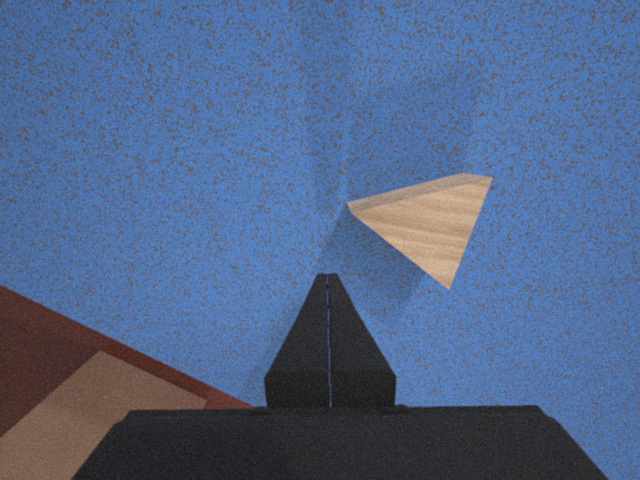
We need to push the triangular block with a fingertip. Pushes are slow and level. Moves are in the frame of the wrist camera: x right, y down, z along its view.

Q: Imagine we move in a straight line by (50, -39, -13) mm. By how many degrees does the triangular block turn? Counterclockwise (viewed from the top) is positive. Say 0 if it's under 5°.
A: -33
